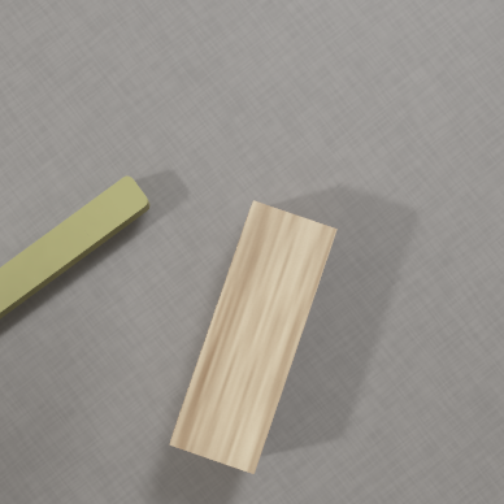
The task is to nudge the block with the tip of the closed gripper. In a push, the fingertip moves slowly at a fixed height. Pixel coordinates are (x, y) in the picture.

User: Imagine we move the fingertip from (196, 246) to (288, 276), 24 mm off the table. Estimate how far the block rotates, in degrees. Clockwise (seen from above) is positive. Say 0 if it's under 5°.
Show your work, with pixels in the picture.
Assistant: In the picture, it goes mostly right.
The center of mass is at (251, 335).
The push's line passes above the center of mass.
Pushing right, above the center of mass, turns it clockwise.
Answer: 27
